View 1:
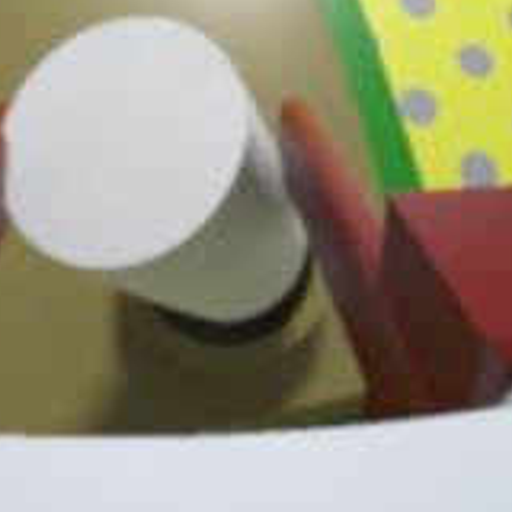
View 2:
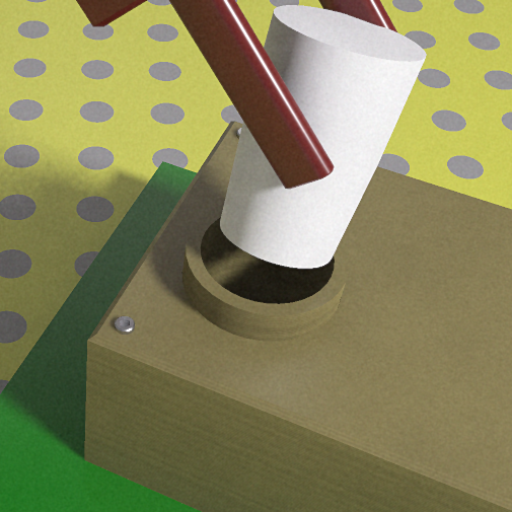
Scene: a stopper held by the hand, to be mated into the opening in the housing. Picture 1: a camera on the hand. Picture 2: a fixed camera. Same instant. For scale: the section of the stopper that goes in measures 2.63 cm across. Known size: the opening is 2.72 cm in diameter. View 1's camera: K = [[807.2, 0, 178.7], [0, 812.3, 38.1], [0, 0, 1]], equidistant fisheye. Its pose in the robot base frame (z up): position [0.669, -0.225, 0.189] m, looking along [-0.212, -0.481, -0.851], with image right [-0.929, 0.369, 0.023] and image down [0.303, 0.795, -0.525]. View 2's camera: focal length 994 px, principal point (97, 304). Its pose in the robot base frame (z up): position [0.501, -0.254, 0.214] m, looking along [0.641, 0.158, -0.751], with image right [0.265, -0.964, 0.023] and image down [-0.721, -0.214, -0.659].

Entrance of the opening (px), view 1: (227, 259)
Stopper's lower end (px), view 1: (229, 243)
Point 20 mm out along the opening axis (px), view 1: (238, 217)
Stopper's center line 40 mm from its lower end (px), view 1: (123, 142)
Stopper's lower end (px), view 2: (275, 237)
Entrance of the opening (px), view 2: (267, 253)
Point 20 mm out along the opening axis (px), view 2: (283, 179)
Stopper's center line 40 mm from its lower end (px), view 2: (345, 43)
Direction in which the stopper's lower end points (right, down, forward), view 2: [-0.22, 0.83, 0.51]
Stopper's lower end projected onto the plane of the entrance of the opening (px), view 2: (271, 256)
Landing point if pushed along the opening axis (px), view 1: (226, 253)
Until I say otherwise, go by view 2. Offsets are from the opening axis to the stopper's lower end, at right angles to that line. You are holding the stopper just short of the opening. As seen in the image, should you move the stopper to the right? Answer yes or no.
No
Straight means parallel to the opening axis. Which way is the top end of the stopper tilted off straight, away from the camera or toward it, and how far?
Away from the camera, 20 degrees
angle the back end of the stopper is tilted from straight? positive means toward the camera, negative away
-20°
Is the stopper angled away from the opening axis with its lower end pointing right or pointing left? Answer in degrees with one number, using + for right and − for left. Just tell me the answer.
-7
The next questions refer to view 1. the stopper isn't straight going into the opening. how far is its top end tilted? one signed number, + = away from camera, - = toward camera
-7°
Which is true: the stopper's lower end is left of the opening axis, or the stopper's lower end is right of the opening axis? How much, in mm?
Left, 0.3 mm
